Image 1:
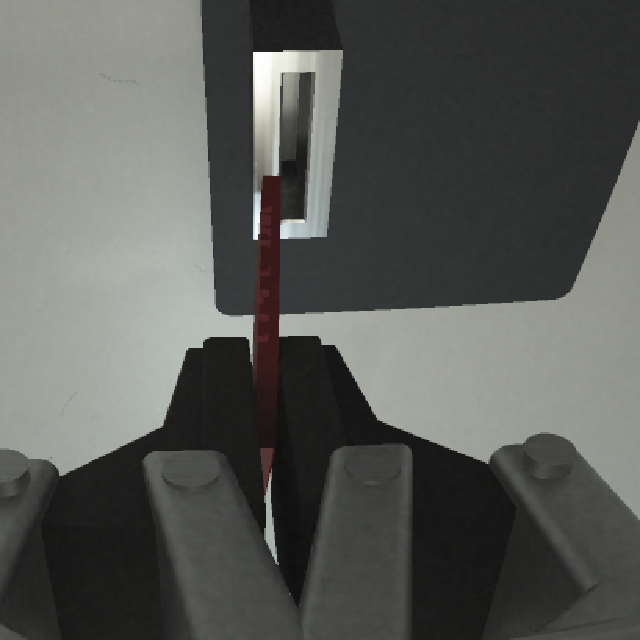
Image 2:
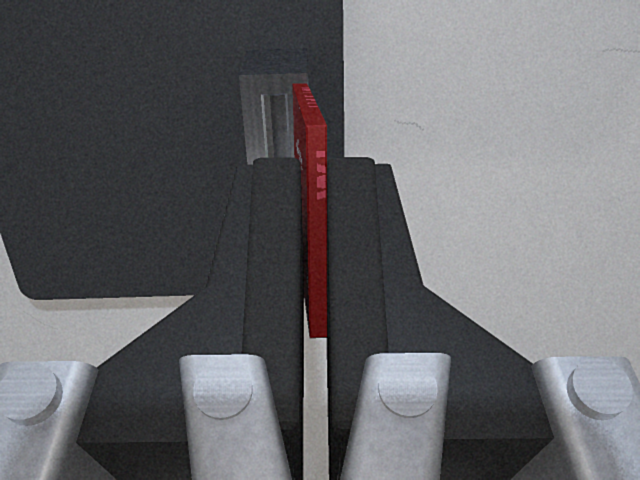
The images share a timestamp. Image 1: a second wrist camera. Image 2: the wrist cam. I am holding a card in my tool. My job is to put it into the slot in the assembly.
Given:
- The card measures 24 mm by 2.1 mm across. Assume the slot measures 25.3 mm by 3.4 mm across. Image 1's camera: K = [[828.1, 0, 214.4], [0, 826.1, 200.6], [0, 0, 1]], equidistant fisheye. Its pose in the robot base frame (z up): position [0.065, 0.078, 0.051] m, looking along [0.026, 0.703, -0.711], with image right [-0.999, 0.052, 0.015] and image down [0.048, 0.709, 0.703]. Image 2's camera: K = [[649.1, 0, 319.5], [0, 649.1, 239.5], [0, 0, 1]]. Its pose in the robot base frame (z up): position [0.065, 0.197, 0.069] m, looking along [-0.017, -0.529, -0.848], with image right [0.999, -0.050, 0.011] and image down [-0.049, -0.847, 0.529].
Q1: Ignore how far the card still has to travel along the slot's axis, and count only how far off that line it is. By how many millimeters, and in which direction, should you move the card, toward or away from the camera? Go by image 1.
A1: 4.6 mm toward the camera

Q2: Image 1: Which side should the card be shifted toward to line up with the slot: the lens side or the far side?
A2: the lens side

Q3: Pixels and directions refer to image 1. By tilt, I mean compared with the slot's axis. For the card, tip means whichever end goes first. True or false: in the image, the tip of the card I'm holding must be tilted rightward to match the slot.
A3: False

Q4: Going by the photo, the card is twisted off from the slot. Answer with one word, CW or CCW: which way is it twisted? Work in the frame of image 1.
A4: CW

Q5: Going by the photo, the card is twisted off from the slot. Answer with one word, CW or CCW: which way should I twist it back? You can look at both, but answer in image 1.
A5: CCW

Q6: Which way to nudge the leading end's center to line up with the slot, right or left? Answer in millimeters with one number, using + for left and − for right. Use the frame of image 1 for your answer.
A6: -4.5

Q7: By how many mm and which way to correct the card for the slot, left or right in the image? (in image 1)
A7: 4.5 mm right

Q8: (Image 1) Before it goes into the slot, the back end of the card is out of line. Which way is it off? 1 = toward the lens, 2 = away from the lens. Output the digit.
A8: 2

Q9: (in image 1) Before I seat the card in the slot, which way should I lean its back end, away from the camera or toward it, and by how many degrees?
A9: Toward the camera, by 10 degrees.
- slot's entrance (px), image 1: (294, 153)
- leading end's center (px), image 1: (267, 230)
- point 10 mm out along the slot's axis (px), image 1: (301, 208)
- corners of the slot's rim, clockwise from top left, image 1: (283, 75), (312, 74), (303, 220), (279, 221)
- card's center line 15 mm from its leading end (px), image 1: (264, 339)
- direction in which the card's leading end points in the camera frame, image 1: [0.05, -0.83, 0.56]
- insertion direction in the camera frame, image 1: [-0.02, -0.70, 0.71]
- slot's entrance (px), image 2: (279, 169)
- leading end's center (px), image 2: (301, 164)
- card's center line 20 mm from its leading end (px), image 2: (310, 204)
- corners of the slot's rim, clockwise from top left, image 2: (263, 96), (284, 95), (293, 233), (274, 234)
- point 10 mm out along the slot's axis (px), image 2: (276, 197)
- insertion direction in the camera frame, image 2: [-0.01, -0.53, 0.85]
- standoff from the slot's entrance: 8.8 mm
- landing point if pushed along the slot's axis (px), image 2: (302, 140)
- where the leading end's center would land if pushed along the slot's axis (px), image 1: (263, 182)

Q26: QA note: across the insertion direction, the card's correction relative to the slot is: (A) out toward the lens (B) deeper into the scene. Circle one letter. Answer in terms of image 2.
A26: B
